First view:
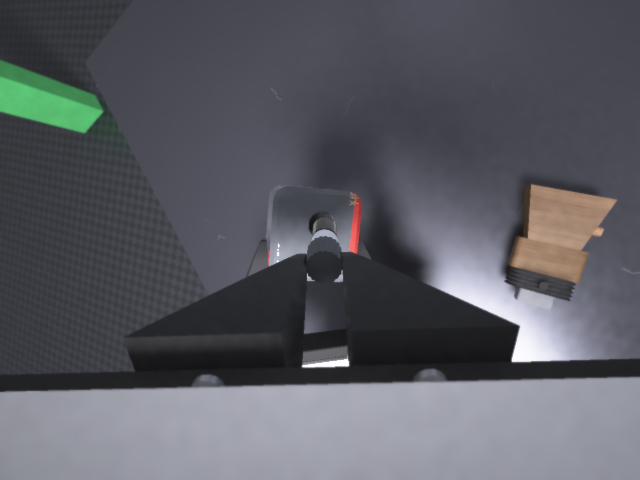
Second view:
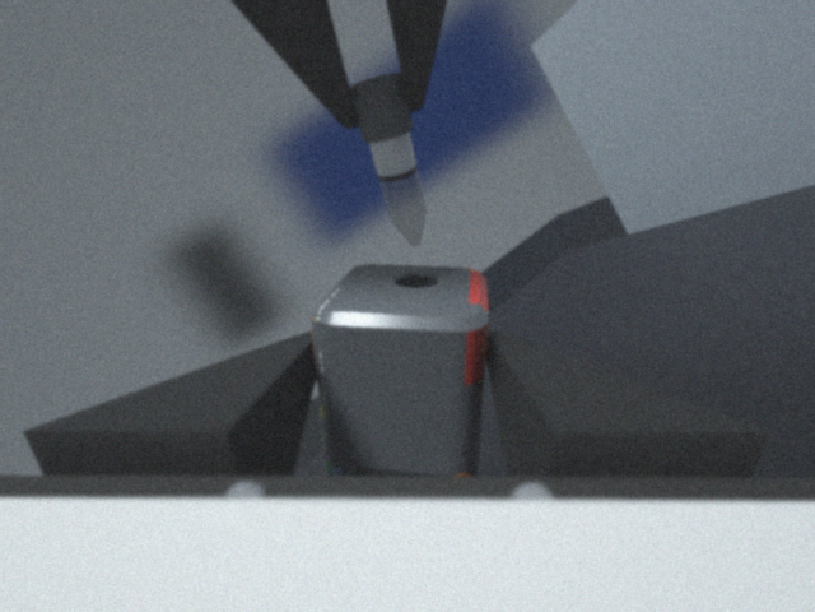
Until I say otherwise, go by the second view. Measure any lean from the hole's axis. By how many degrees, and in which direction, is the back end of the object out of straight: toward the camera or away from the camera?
14.8°, toward the camera
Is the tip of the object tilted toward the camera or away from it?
away
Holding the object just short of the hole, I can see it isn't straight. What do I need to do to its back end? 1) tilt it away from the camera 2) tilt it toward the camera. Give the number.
1
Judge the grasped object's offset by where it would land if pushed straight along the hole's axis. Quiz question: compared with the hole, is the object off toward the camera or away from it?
Away from it
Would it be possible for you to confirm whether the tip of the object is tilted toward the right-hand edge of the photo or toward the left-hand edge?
It is tilted toward the right-hand edge.
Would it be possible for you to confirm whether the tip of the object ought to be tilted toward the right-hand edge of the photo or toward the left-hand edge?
It ought to be tilted toward the left-hand edge.
